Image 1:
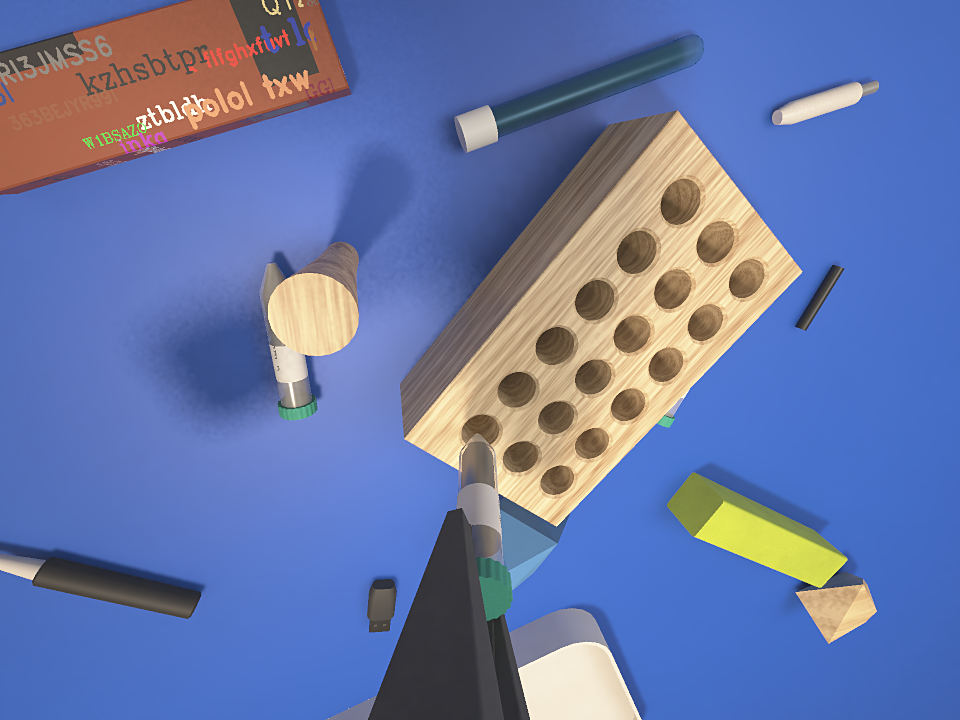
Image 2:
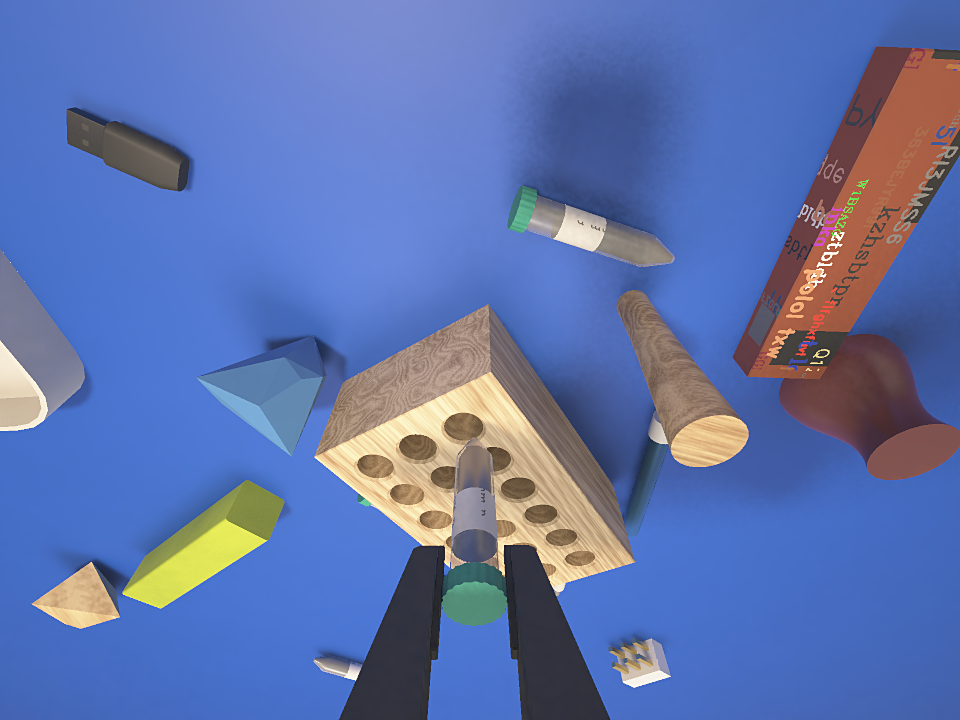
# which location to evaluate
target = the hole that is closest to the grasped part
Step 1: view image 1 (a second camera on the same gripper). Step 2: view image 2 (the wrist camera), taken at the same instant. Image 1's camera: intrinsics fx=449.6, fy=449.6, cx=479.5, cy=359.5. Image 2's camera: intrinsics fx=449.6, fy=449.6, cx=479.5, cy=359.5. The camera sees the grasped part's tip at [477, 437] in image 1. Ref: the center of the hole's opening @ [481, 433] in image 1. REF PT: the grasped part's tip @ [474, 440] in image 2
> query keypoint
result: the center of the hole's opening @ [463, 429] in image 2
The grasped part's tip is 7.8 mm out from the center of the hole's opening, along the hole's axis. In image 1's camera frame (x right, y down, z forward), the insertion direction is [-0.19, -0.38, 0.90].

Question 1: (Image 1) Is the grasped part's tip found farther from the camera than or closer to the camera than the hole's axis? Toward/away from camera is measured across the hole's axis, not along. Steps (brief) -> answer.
Image 1: tip at [477, 437], hole at [481, 433]
Image 2: tip at [474, 440], hole at [463, 429]
Let g be the gap along the axis, d the offset away from image 1's camera, and s the offset to the right in image 1
s ≈ -1.8 mm
In image 1 it looks 0.8 mm out along the axis: 0.56 g + 0.83 d + 0.01 s = 0.8
In image 2 it looks 4.2 mm out along the axis: 0.71 g + 0.02 d + 0.71 s = 4.2
Solving: g = 7.8 mm, d = -4.3 mm
So: Closer
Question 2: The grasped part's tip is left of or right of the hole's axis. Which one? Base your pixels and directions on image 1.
Left
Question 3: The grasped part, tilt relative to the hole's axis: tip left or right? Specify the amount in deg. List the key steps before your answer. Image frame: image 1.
Tip at [477, 437]
50 mm back along its center line: [478, 544]
If it were straight, that would be at [511, 535]
The difference has a component of 34.6 px left
At about 3.69 px/mm, that's 34.6 / 3.69 = 9.4 mm
Its tail end leans asin(9.4 / 50) = 11° that way, so its tip points right
So: Right, 11 degrees
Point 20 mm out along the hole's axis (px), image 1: [492, 463]
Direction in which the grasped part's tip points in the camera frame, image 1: [-0.01, -0.43, 0.90]
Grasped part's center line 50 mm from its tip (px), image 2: [474, 548]
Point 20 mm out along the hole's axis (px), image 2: [462, 469]
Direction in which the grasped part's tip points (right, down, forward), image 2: [-0.01, -0.43, 0.90]
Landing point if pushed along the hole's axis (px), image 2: [474, 426]
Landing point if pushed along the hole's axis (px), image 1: [473, 426]
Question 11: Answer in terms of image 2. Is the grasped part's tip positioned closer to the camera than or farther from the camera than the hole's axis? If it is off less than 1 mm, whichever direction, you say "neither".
Closer
